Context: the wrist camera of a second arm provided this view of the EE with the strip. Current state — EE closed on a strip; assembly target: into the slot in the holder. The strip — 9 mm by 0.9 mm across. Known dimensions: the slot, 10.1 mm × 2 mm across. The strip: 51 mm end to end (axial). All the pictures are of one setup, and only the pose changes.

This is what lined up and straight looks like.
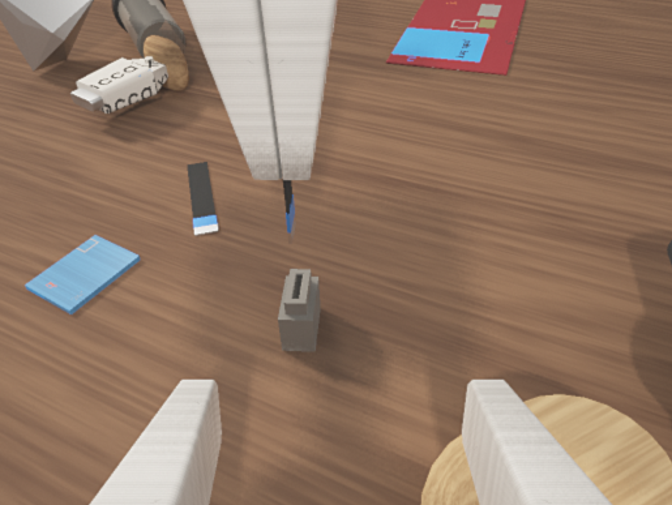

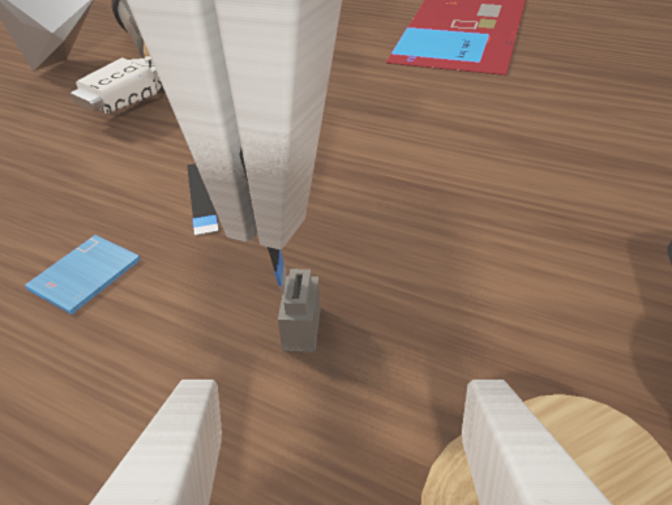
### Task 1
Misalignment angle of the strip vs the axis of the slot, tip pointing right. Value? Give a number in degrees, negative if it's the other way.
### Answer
6
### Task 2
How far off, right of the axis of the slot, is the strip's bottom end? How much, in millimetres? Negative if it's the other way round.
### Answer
-4
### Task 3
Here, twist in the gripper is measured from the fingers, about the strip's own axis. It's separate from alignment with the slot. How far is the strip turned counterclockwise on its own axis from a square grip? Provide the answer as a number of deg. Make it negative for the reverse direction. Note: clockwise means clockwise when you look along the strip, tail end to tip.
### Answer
20
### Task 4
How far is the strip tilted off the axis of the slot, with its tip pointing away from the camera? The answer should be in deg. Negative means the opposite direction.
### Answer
5
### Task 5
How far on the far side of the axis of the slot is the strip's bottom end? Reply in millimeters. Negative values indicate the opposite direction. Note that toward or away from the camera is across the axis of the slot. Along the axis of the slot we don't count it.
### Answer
1
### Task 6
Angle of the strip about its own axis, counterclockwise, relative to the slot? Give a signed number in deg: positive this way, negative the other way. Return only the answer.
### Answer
2
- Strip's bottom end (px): (283, 282)
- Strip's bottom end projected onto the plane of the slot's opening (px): (284, 285)
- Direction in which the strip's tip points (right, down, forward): [0.14, 0.68, 0.72]
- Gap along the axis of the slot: 1 mm

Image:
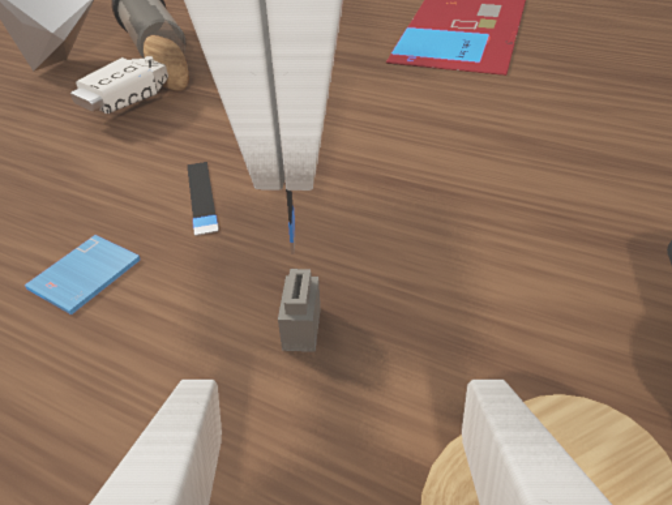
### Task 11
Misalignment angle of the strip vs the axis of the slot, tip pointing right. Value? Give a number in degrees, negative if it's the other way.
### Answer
-1
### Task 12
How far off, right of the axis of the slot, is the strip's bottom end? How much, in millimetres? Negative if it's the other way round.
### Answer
0
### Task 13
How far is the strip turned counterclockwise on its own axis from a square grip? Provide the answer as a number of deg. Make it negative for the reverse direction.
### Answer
4
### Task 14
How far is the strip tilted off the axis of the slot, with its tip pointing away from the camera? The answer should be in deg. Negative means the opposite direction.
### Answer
-2
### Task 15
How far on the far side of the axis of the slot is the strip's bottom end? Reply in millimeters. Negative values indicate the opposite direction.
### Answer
0
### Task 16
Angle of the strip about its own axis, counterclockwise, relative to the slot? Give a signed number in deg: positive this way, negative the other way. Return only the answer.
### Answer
4
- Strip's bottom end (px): (293, 243)
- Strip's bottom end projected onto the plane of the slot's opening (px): (297, 285)
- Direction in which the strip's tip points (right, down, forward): [0.04, 0.78, 0.62]
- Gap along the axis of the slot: 16 mm

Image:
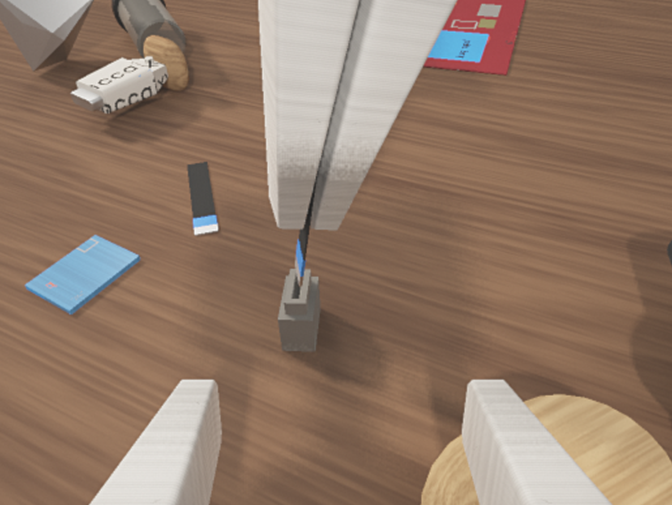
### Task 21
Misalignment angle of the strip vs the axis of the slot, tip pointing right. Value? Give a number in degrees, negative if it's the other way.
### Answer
-9
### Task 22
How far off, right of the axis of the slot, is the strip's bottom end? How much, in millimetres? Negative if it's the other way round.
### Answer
1
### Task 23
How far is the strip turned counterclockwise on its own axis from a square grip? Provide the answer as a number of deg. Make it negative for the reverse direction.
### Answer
-2
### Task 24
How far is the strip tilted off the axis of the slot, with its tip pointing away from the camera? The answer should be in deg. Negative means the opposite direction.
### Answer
2
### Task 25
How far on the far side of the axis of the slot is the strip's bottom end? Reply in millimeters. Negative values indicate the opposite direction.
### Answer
-2
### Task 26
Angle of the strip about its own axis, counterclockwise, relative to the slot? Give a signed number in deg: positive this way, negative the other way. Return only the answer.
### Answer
15
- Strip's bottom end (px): (298, 275)
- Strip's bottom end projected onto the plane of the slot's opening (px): (299, 290)
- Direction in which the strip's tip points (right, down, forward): [-0.12, 0.74, 0.66]
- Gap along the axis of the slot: 6 mm

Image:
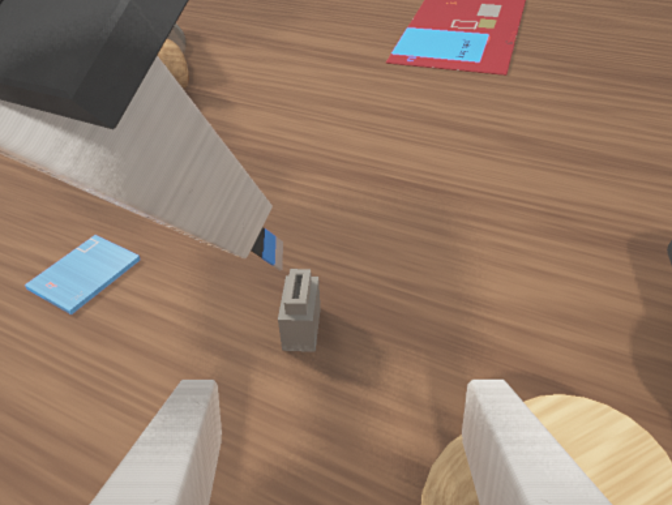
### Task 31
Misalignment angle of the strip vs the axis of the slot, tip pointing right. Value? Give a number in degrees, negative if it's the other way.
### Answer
28
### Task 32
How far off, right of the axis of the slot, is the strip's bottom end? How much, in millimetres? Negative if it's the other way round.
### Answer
-4
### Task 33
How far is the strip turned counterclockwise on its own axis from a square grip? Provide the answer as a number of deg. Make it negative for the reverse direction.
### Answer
28
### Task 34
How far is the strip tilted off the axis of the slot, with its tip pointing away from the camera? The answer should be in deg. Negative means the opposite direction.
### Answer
21
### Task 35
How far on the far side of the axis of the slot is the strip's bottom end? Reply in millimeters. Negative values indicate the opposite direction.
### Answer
4
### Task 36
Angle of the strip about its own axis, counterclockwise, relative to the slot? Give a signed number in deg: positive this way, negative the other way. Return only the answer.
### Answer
-2
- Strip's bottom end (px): (281, 256)
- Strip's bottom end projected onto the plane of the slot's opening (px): (284, 278)
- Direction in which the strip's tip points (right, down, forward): [0.46, 0.38, 0.80]
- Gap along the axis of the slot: 9 mm

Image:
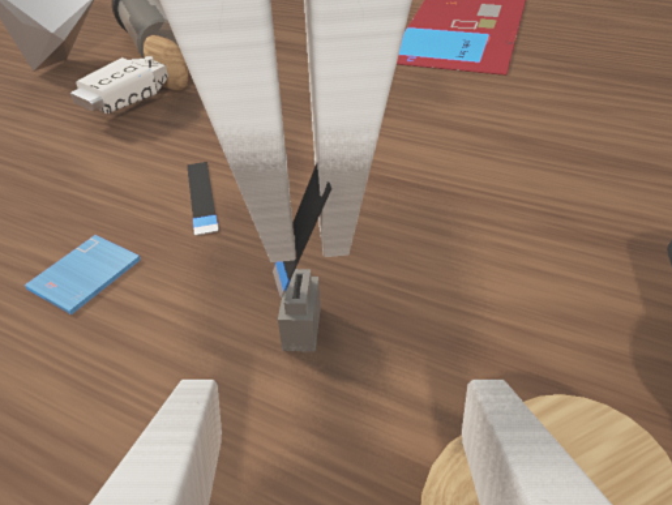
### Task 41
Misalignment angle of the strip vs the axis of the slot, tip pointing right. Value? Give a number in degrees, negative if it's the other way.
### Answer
-16
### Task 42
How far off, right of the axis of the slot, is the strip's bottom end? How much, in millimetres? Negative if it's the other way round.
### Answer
-6
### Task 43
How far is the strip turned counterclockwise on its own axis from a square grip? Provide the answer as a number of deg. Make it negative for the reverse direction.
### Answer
12
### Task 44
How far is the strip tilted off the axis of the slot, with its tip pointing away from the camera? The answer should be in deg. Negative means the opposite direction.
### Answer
17
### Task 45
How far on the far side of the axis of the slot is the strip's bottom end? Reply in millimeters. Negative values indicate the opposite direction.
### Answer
0
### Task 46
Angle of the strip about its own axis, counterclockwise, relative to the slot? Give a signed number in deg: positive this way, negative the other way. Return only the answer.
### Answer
24
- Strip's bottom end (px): (277, 284)
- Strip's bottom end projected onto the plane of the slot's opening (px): (278, 288)
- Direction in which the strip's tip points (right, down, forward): [-0.27, 0.54, 0.80]
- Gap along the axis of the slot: 2 mm
